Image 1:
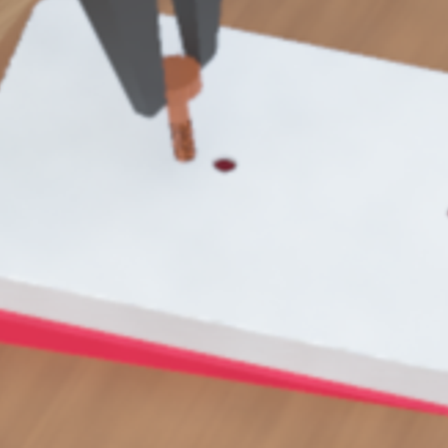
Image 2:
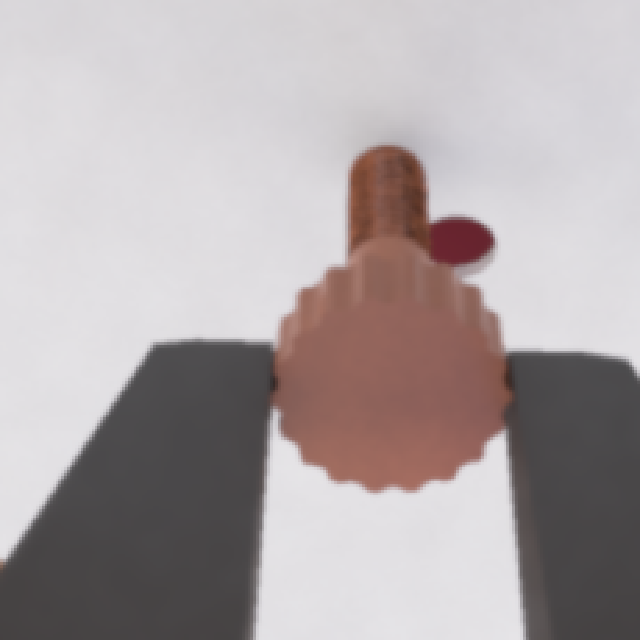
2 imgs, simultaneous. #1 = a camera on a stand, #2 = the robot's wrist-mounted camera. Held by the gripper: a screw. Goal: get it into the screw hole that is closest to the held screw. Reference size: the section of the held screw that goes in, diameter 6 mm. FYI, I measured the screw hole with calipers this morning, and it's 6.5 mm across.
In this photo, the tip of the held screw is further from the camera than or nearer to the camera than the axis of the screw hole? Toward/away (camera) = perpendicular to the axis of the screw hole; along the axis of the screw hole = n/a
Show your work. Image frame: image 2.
Image 2: leading end at [387, 178], screw hole at [455, 247]
Image 1: leading end at [185, 156], screw hole at [224, 163]
Let g be the gap along the axis, d the offset away from image 2's camera, and s the offset to the right in image 2
s ≈ -5.1 mm
In image 2 it looks -5.3 mm out along the axis: 0.65 g + 0.76 d + 0.02 s = -5.3
In image 1 it looks 1.3 mm out along the axis: 0.67 g - 0.35 d + 0.66 s = 1.3
Solving: g = 2.3 mm, d = -8.8 mm
=> nearer
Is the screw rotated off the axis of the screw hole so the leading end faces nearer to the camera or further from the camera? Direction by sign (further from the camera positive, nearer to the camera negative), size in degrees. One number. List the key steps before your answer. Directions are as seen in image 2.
Leading end at [387, 178]
20 mm back along its center line: [389, 326]
If it were straight, that would be at [386, 370]
The difference has a component of 40.4 px nearer to the camera
At about 11.26 px/mm, that's 40.4 / 11.26 = 3.6 mm
Its back end leans asin(3.6 / 20) = 10° that way, so its leading end points further from the camera
=> 10
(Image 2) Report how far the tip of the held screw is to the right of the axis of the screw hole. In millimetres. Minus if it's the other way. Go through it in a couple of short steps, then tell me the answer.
Leading end at [387, 178], screw hole at [455, 247]
Gap along the axis ≈ 2.3 mm
Pushed straight in, it lands at [387, 159]
Its miss has a component of 66.5 px to the left
Scale that way ≈ 13.17 px/mm
Offset = 66.5 / 13.17 = 5.0 mm
=> -5.0
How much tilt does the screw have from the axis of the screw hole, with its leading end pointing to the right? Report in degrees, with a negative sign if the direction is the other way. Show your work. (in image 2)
Leading end at [387, 178]
20 mm back along its center line: [389, 326]
If it were straight, that would be at [386, 370]
The difference has a component of 4.6 px to the right
At about 15.58 px/mm, that's 4.6 / 15.58 = 0.3 mm
Its back end leans asin(0.3 / 20) = 1° that way, so its leading end points to the left
=> -1
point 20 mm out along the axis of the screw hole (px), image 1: [228, 110]
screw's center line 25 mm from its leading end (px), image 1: [173, 81]
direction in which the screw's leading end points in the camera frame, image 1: [0.07, 0.69, 0.72]
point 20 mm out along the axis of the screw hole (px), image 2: [463, 435]
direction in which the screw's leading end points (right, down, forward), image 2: [-0.01, -0.53, 0.85]
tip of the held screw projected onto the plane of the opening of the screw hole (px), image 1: [185, 162]
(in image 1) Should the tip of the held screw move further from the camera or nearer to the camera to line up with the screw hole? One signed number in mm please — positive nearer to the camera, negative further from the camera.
-0.2
